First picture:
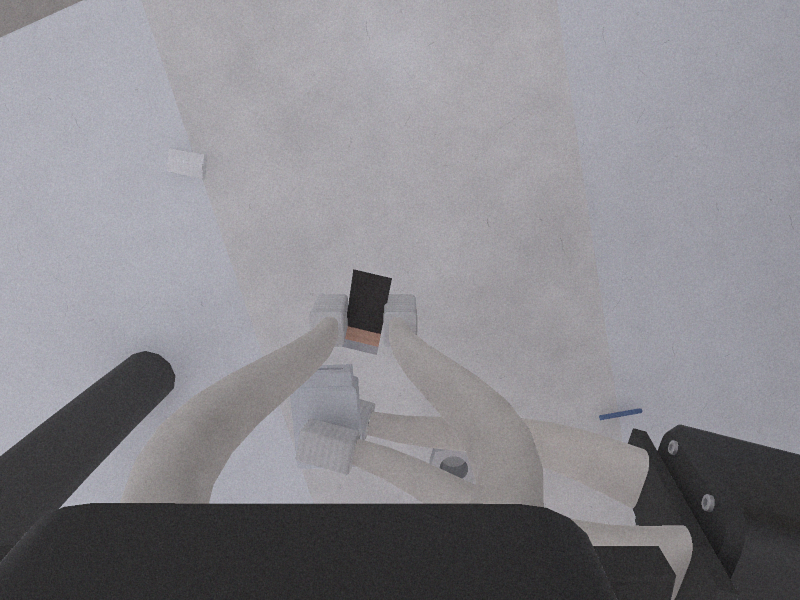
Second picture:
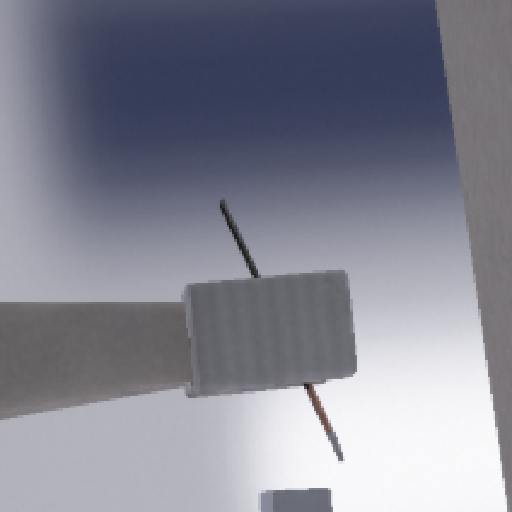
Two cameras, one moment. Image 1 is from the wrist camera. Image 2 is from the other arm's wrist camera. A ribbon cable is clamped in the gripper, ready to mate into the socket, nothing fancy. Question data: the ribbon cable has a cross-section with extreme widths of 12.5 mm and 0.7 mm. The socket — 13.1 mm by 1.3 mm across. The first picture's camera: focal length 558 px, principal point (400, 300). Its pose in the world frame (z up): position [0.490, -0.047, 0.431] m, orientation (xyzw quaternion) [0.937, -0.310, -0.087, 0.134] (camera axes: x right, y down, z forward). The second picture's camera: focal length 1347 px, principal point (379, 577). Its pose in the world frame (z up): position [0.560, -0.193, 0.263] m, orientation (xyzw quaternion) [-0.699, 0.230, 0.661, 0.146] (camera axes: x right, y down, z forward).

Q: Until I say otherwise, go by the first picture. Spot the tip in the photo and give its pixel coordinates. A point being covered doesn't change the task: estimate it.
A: (359, 350)
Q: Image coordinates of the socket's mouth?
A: (323, 368)
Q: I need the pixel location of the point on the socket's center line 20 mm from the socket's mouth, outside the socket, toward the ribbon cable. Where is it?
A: (318, 313)
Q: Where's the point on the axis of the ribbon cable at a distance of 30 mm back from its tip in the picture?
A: (371, 283)
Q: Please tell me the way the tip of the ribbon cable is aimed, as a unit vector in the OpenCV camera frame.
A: [-0.17, 0.76, 0.63]
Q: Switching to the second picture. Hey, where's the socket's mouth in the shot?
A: (293, 489)
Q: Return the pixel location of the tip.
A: (339, 450)
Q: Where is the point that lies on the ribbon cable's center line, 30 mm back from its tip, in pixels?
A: (235, 231)
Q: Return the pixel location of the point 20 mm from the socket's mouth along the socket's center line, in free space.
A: (285, 342)
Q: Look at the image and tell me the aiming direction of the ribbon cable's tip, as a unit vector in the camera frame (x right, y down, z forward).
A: [0.41, 0.85, 0.33]
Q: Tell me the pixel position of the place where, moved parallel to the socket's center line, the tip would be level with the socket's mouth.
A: (341, 486)
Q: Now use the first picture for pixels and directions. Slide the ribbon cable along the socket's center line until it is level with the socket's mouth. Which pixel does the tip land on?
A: (360, 362)
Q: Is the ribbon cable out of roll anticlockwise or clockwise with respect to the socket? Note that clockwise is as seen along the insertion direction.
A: Clockwise
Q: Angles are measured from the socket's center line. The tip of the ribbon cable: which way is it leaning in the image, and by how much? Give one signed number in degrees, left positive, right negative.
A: 8.7°
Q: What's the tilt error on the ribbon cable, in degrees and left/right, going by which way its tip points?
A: 8.7° left
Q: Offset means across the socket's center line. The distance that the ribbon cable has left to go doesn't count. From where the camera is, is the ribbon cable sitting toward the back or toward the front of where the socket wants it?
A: back
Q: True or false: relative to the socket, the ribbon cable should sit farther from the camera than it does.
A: False
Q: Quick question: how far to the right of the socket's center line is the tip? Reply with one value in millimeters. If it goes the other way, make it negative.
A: 13.0
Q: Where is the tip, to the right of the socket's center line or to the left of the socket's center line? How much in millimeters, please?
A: Right, 13.0 mm
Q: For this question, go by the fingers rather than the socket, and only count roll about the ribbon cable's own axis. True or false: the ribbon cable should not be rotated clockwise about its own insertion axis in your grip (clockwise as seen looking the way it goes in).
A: True
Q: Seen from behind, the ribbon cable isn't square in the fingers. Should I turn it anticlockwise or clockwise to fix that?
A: anticlockwise
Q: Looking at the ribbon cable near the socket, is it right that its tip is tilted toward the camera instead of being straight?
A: No
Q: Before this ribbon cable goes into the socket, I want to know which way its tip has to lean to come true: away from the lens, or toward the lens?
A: Toward the lens
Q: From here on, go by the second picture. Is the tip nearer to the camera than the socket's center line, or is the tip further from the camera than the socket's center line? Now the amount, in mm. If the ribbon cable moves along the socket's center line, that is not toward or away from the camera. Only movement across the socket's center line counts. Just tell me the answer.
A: Nearer, 11.8 mm
